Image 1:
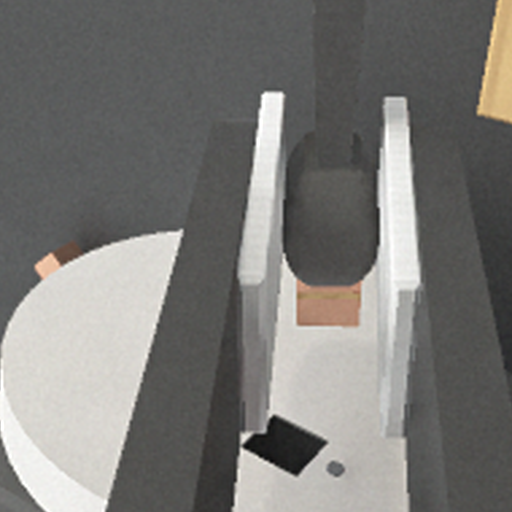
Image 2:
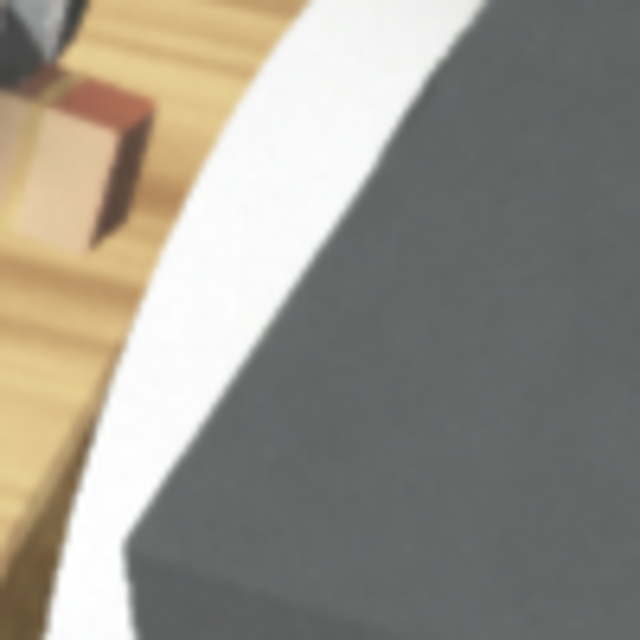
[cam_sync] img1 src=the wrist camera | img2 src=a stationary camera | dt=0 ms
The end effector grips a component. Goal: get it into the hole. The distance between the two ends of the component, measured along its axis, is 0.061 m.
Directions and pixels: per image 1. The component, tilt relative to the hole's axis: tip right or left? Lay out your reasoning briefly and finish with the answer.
Tip at [327, 307]
30 mm back along its center line: [335, 62]
If it were straight, that would be at [379, 52]
The difference has a component of 40.2 px left
At about 10.47 px/mm, that's 40.2 / 10.47 = 3.8 mm
Its rear end leans asin(3.8 / 30) = 7° that way, so its tip points right
Answer: right
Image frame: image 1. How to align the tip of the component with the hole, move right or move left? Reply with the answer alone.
left
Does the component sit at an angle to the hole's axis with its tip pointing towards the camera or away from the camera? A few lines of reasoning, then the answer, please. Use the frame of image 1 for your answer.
If it were straight, the component would be seen about 57° from end-on
It's seen about 50° from end-on
Its rear end leans 57 - 50 = 7° towards the camera, so its tip points away from the camera
Answer: away
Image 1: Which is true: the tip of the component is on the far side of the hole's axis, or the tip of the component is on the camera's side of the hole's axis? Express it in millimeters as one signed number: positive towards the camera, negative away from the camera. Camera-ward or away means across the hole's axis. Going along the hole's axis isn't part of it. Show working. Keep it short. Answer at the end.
Image 1: tip at [327, 307], hole at [285, 444]
Image 2: tip at [123, 179], hole at [409, 191]
Let g be the gap along the axis, d the offset away from image 1's camera, and s the offset to the right in image 1
s ≈ 1.7 mm
In image 1 it looks 15.2 mm out along the axis: 0.76 g + 0.65 d - 0.01 s = 15.2
In image 2 it looks 13.9 mm out along the axis: 0.93 g - 0.15 d - 0.32 s = 13.9
Solving: g = 16.2 mm, d = 4.4 mm
Answer: -4.4
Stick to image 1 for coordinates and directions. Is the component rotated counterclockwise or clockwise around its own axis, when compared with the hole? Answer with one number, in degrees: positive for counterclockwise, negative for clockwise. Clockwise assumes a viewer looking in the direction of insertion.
30
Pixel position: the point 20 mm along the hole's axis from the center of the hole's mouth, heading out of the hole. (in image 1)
[313, 297]
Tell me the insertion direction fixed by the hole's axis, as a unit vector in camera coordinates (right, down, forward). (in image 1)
[-0.16, 0.87, 0.46]
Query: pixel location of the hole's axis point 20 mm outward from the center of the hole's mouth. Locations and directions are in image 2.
[49, 86]
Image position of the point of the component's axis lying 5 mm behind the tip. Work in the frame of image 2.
[31, 146]
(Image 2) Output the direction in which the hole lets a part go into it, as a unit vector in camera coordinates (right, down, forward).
[0.90, 0.22, -0.38]
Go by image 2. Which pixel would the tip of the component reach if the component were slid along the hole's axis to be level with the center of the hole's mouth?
[414, 264]
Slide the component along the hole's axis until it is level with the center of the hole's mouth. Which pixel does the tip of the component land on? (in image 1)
[304, 421]
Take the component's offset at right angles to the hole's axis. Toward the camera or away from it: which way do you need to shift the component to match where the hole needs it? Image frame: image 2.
Toward
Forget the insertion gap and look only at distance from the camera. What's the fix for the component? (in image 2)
Move it toward the camera.
